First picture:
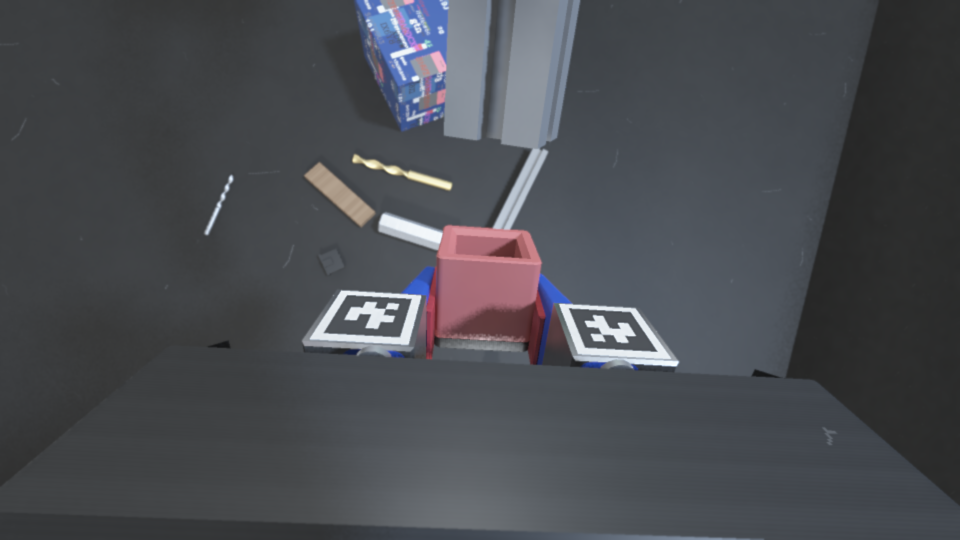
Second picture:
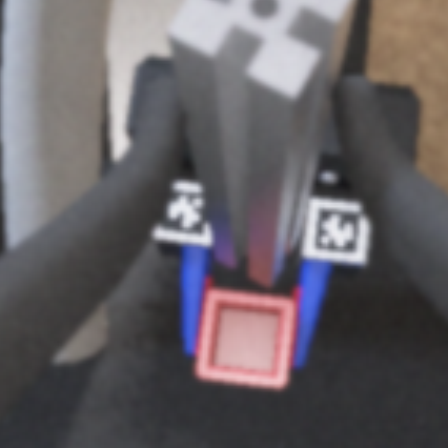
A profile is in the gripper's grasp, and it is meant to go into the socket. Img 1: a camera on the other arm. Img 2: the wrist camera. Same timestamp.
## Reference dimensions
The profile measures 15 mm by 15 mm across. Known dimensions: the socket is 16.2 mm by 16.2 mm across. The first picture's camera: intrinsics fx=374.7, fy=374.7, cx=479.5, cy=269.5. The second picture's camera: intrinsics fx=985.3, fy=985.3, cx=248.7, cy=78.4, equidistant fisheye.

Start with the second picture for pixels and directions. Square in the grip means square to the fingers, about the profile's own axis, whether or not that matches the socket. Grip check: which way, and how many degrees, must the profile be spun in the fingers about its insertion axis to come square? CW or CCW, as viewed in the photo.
CCW 29°

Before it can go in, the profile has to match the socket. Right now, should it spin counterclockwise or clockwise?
counterclockwise

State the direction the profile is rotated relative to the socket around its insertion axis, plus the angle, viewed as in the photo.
clockwise, 21°

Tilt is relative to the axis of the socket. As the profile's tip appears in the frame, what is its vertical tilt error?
Tip tilted down

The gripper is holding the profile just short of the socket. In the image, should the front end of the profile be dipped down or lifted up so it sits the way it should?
up

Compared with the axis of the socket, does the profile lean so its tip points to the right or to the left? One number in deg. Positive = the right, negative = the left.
0

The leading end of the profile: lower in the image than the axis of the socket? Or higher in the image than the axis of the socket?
Higher

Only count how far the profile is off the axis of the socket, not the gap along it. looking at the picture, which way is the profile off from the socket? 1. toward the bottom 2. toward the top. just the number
2

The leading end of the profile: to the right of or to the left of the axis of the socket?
Right

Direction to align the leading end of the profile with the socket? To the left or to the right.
Left

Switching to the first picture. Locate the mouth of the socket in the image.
(488, 242)

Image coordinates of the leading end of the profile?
(504, 136)

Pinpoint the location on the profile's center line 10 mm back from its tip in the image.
(511, 68)

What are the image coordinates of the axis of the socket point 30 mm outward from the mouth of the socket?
(499, 111)

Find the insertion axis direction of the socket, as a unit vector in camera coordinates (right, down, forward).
[-0.07, 0.91, 0.40]

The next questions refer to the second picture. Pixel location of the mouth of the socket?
(246, 338)

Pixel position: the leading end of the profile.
(257, 246)

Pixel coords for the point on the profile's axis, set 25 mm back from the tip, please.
(258, 225)

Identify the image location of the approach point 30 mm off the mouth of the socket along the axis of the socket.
(245, 336)

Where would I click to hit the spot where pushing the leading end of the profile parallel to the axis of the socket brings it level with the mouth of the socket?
(257, 257)

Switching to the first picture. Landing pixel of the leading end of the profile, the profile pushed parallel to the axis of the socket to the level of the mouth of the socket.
(490, 279)
